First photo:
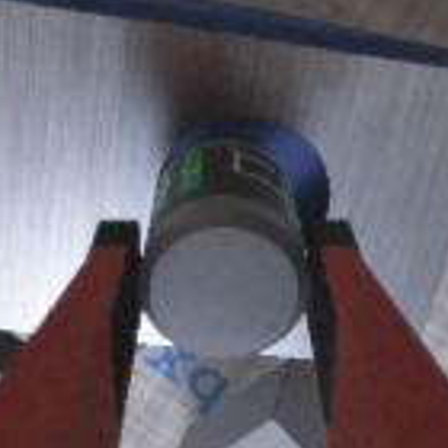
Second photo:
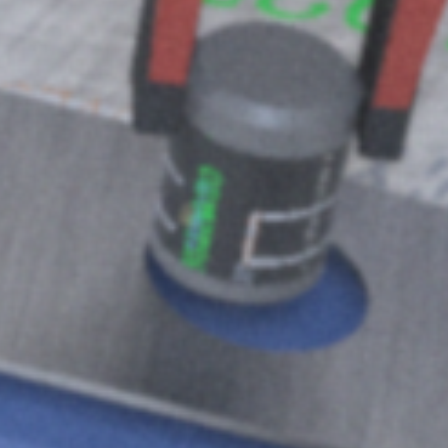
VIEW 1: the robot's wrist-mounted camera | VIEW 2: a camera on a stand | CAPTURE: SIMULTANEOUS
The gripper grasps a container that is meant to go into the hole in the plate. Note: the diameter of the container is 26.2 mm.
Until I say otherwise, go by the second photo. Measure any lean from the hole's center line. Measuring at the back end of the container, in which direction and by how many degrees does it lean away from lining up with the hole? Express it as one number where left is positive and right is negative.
+4°
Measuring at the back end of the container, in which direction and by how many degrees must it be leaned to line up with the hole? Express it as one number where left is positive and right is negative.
-4°
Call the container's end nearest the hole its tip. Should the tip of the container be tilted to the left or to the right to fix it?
The tip should be tilted to the left.
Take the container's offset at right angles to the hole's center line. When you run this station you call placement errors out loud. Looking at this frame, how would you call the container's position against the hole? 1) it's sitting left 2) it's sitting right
1
